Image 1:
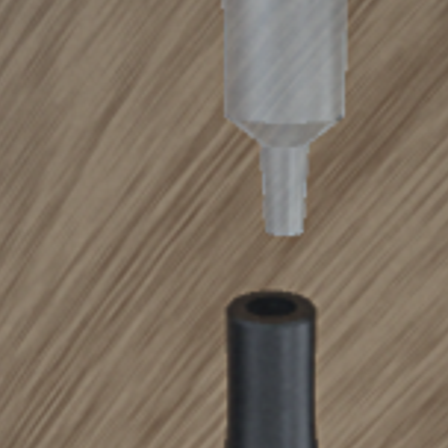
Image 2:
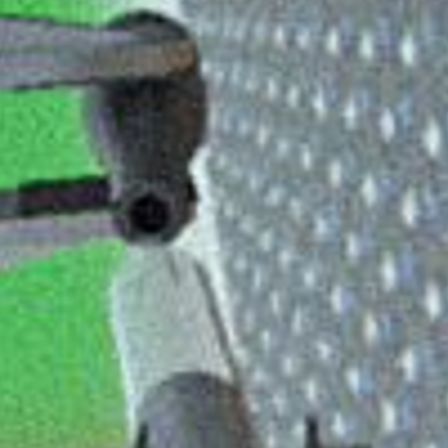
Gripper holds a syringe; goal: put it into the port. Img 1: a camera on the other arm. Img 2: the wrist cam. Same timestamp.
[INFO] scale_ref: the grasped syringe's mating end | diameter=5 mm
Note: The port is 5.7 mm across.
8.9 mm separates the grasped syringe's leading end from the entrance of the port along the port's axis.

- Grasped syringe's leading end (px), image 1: (284, 230)
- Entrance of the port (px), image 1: (271, 306)
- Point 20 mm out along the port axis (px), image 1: (271, 129)
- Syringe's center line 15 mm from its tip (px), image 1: (284, 91)
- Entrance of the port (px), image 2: (149, 215)
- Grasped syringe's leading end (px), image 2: (151, 252)
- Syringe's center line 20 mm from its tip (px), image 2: (167, 322)
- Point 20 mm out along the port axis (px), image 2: (152, 279)
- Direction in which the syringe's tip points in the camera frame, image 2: [-0.16, -0.56, 0.81]
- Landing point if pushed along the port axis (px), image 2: (149, 225)
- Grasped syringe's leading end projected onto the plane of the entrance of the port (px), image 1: (283, 306)
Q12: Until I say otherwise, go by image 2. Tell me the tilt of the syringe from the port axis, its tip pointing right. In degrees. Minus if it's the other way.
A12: -4
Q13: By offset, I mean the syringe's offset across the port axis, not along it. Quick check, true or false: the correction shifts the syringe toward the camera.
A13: True
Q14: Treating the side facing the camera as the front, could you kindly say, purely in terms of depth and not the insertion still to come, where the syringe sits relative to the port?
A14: Behind it
